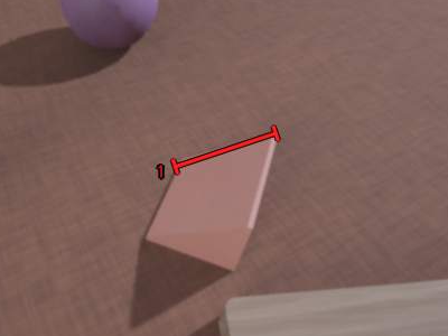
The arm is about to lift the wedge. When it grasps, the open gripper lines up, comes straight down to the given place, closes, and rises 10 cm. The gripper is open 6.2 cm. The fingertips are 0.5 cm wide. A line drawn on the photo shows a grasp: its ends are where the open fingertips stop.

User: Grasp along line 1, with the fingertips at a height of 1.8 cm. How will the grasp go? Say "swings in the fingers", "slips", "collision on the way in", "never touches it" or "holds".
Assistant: slips
